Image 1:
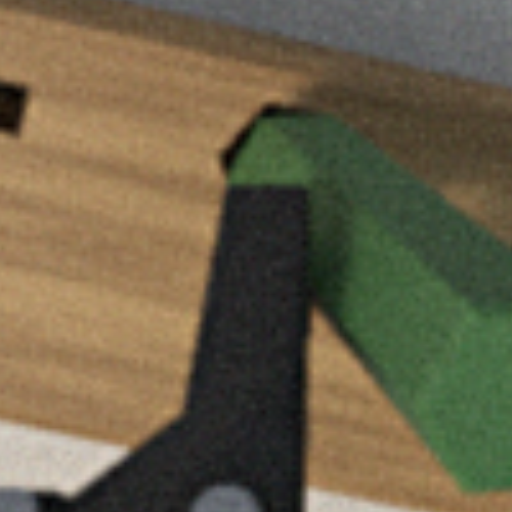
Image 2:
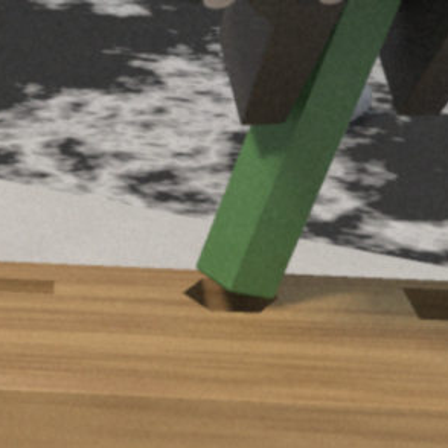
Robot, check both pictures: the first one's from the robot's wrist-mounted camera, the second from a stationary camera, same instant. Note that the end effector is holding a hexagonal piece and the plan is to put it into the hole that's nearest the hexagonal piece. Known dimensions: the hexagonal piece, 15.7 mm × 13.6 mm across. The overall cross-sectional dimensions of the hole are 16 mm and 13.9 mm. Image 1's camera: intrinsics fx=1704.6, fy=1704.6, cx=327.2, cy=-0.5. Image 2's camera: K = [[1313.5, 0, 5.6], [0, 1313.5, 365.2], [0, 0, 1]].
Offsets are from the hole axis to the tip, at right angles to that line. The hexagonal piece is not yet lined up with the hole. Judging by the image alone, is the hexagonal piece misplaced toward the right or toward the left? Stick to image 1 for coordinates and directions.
Toward the right
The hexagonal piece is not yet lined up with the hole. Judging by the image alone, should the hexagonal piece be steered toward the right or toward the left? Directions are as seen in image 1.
Toward the left
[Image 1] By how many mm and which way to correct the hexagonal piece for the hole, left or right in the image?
0.7 mm left
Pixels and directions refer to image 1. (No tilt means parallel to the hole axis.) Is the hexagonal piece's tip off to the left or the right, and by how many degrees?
The left, 13°
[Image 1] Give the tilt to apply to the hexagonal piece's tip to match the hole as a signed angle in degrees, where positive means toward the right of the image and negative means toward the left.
+13°
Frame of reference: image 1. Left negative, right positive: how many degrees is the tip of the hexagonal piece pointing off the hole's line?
-13°
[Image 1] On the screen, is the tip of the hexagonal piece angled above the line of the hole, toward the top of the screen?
Yes
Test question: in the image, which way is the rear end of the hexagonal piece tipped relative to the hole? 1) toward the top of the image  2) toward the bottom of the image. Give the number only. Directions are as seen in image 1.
2
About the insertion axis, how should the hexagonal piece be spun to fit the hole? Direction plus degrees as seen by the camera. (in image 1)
CW 13°
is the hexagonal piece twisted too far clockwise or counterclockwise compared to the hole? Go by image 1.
counterclockwise
